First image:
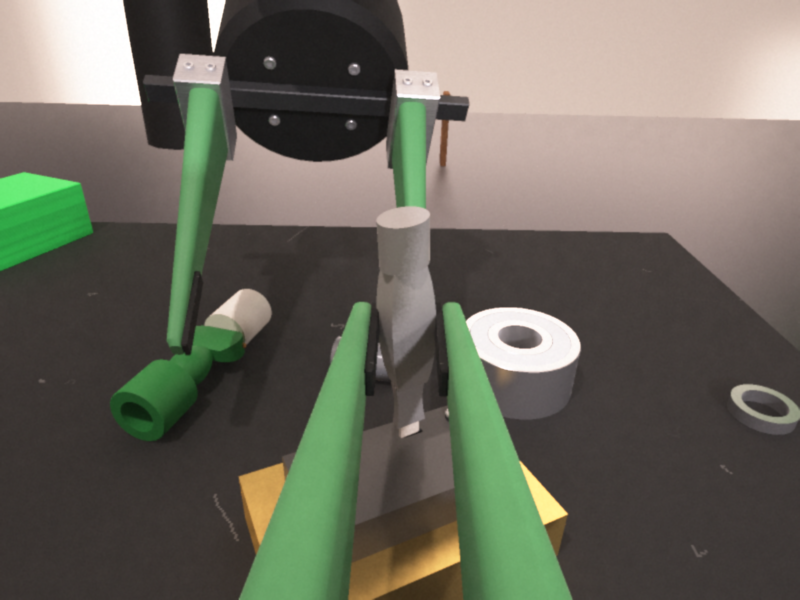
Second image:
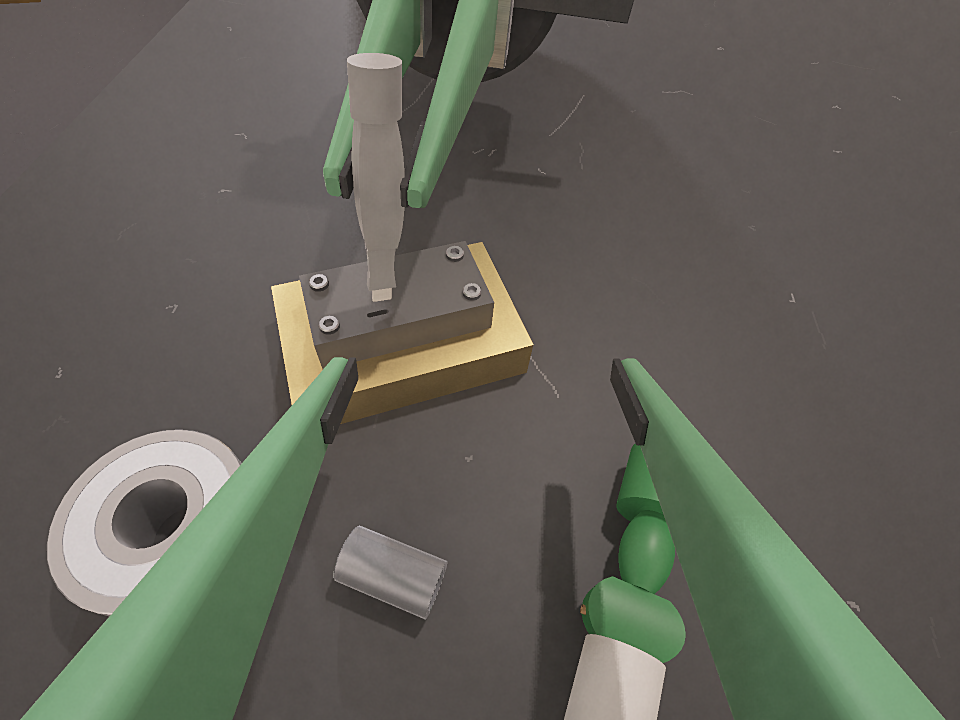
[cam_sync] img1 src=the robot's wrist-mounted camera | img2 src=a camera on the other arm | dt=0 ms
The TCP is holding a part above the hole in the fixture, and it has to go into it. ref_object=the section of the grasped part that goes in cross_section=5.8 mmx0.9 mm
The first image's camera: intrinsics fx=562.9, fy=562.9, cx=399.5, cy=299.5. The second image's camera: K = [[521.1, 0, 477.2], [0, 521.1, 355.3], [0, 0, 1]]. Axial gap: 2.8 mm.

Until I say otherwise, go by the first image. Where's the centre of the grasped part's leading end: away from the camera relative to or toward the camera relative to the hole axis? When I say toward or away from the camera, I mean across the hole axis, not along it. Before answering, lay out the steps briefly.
The first image: lower end at (409, 433), hole at (411, 433)
The second image: lower end at (381, 299), hole at (377, 313)
Let g be the gap along the axis, d the offset away from the first image's camera, and s the offset to the right in the first image
s ≈ -0.7 mm
In the first image it looks -0.1 mm out along the axis: 0.74 g + 0.67 d = -0.1
In the second image it looks 3.9 mm out along the axis: 0.64 g - 0.71 d + 0.3 s = 3.9
Solving: g = 2.8 mm, d = -3.3 mm
Answer: toward
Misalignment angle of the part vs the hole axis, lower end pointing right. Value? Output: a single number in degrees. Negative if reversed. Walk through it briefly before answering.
Lower end at (409, 433)
50 mm back along its center line: (405, 283)
If it were straight, that would be at (416, 268)
The difference has a component of 10.0 px left
At about 4.45 px/mm, that's 10.0 / 4.45 = 2.2 mm
Its upper end leans asin(2.2 / 50) = 3° that way, so its lower end points right
Answer: +3
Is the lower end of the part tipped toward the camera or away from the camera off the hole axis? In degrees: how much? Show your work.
If it were straight, the part would be seen about 48° from end-on
It's seen about 40° from end-on
Its upper end leans 48 - 40 = 8° toward the camera, so its lower end points away from the camera
Answer: away, 8°
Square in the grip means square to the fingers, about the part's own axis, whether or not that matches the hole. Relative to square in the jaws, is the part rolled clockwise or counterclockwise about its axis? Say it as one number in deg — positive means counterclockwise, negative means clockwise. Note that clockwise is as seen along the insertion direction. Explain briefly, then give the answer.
Across its lower end, its midline runs from (399, 437) to (418, 429)
Square in the fingers, that would run from (398, 433) to (419, 433)
So it's rolled about 27° counterclockwise
Answer: +27
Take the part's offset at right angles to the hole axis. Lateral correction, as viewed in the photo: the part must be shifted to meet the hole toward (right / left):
Right
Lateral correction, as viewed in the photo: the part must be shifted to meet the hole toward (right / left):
Right
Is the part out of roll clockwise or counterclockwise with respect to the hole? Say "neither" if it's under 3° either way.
neither
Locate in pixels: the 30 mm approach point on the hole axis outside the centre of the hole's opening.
(415, 343)
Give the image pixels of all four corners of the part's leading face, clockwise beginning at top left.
(399, 436), (417, 428), (419, 430), (400, 438)
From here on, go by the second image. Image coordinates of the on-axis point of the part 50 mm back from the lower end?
(377, 137)
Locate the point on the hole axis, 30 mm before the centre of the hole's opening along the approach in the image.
(364, 238)
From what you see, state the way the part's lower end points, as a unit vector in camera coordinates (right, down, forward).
[-0.11, 0.66, 0.74]
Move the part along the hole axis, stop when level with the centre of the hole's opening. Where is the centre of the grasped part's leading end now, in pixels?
(382, 305)
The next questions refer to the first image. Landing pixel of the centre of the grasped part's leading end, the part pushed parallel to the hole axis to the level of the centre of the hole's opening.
(408, 441)
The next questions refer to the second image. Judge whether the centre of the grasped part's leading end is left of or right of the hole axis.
right
